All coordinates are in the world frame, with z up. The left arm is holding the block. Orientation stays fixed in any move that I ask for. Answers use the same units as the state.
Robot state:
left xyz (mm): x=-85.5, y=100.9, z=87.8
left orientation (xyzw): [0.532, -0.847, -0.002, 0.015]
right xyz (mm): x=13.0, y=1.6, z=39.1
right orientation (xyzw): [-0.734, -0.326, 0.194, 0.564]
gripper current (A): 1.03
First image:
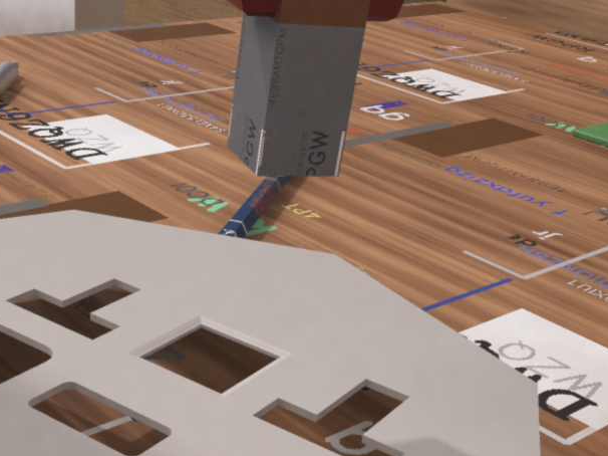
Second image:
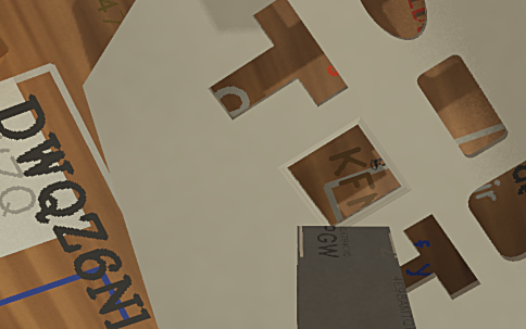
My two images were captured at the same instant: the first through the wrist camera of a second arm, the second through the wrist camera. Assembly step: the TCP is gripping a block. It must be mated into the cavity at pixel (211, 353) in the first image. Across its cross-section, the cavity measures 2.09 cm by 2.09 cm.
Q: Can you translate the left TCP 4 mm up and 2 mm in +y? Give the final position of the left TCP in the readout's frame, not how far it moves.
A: x=-85.5, y=102.9, z=91.8
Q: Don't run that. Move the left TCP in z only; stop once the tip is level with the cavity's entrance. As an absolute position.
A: x=-85.5, y=100.9, z=43.7
